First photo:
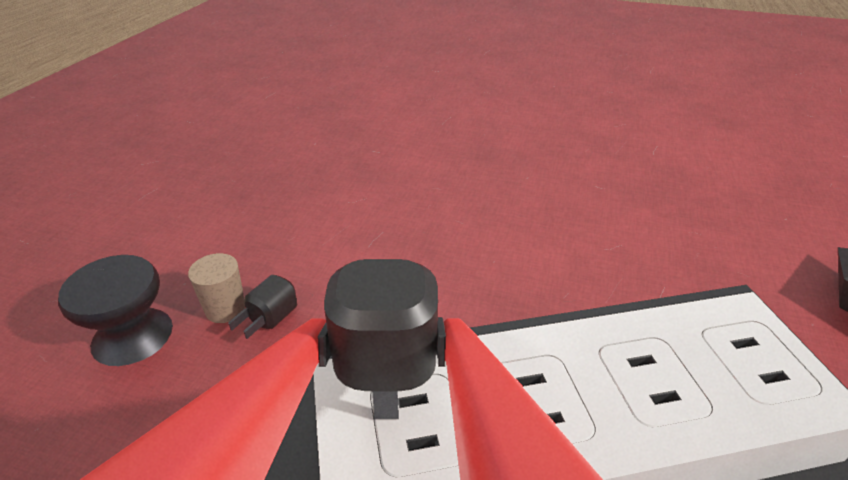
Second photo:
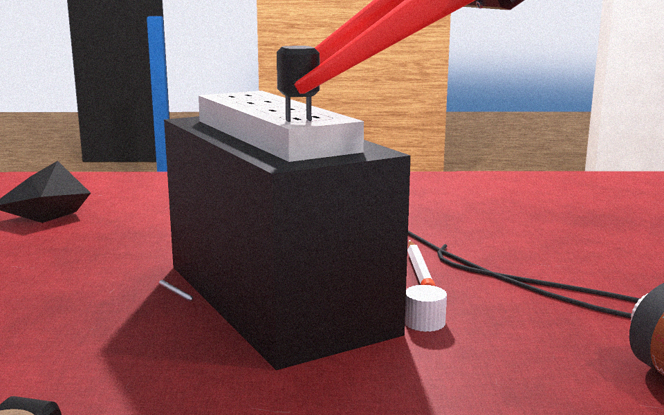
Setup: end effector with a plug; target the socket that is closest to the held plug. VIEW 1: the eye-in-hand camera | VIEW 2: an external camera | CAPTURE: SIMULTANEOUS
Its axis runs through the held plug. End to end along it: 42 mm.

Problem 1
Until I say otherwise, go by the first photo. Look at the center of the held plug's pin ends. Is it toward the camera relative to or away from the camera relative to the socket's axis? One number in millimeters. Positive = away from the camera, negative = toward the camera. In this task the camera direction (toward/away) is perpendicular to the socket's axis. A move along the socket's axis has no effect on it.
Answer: +7.6
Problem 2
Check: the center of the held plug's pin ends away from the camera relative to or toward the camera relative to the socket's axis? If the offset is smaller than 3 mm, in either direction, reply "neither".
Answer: away
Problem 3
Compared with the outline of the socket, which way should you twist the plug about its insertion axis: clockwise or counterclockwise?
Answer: Twist it counterclockwise.
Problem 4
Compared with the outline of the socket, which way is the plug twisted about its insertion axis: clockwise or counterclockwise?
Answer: It's twisted clockwise.
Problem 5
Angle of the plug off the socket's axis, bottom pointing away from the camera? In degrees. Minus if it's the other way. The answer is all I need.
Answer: 0.0
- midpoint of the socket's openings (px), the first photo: [417, 421]
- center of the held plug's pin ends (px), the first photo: [387, 397]
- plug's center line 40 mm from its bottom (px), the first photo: [381, 290]
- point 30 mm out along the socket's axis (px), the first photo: [417, 345]
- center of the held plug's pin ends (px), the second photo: [298, 120]
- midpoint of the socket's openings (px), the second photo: [306, 118]
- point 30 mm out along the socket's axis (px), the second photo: [306, 67]
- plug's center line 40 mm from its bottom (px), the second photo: [297, 51]
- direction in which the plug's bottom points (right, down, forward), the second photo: [0.00, 0.96, 0.29]
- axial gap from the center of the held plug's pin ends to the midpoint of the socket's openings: 0.1 mm
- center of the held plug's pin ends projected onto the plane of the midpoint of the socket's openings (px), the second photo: [298, 120]
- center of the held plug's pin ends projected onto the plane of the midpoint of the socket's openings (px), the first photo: [387, 397]
